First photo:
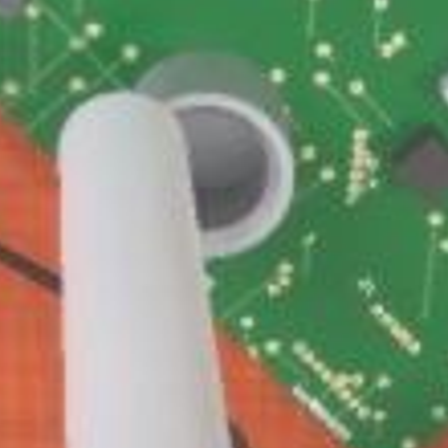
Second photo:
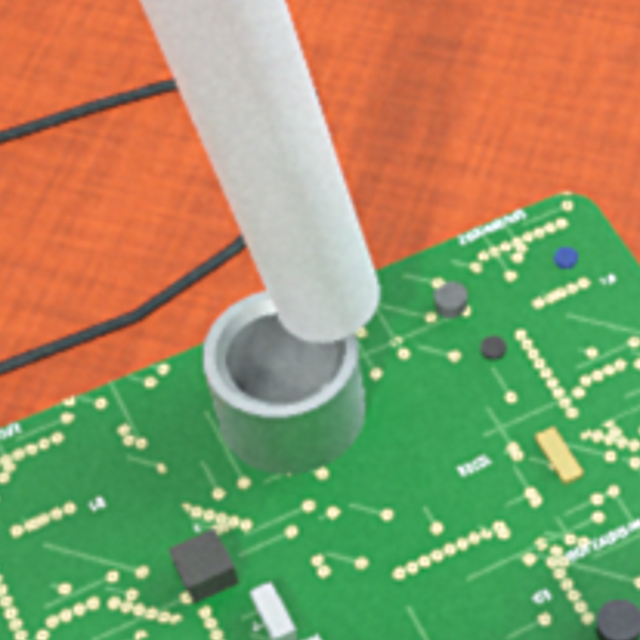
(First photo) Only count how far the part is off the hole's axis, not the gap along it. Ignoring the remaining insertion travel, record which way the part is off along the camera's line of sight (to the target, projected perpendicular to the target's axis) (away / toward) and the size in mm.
Toward, 3.2 mm
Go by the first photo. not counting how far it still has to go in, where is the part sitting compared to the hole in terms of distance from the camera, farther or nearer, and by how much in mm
nearer, 3.2 mm
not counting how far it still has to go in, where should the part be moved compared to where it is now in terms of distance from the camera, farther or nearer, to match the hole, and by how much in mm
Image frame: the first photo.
farther, 3.2 mm
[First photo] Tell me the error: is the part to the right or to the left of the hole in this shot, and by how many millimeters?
To the left, 10.6 millimeters
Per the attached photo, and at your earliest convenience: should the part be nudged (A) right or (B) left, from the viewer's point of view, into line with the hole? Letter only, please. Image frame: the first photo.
A
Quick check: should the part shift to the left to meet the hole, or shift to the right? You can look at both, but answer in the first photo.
It should shift to the right.
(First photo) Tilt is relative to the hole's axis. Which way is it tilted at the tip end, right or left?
left
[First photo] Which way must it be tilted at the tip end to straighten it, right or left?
right
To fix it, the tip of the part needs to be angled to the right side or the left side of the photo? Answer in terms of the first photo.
It needs to be angled to the right side.
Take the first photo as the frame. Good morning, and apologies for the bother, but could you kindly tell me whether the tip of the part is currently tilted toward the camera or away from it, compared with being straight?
Toward
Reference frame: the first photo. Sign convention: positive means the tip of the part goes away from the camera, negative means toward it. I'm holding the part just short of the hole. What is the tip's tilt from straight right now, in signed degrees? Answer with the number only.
-5
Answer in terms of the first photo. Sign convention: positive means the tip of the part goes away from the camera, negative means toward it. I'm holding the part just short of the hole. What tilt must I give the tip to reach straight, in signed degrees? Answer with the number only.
5
